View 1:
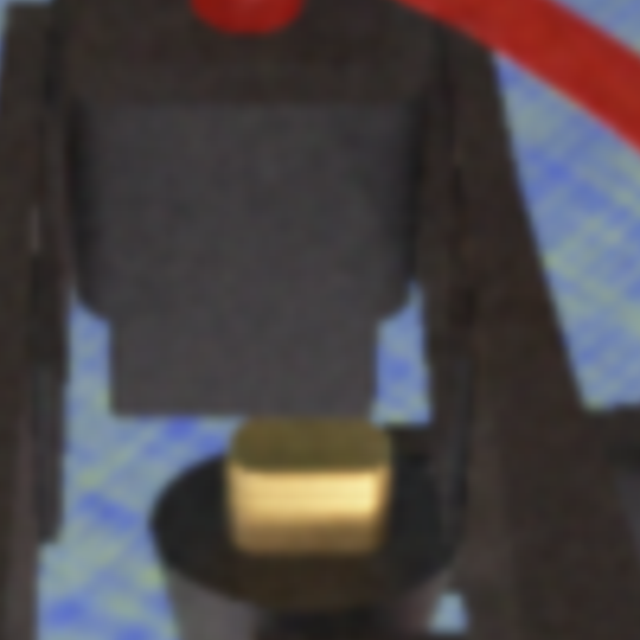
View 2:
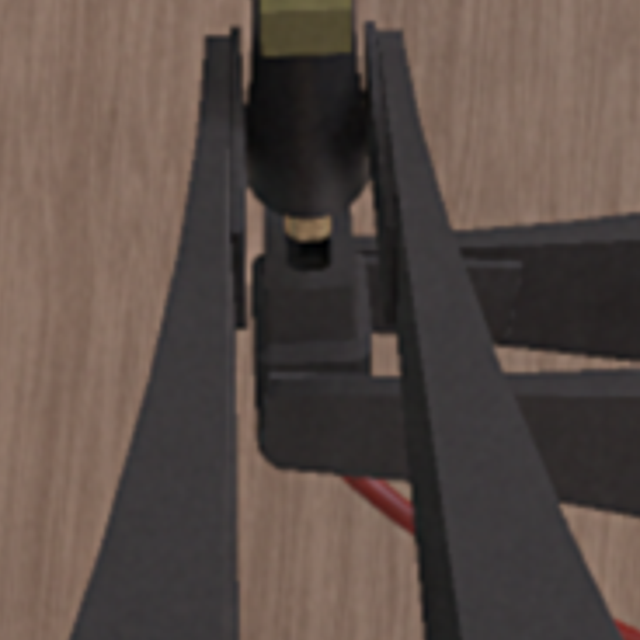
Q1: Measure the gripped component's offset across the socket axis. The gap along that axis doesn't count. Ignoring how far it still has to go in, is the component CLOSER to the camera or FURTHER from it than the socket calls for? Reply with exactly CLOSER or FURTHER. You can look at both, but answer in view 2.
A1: CLOSER
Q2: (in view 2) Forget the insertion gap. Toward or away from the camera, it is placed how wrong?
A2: Too much toward the camera
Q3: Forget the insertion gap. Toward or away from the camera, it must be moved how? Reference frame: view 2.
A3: Away from the camera
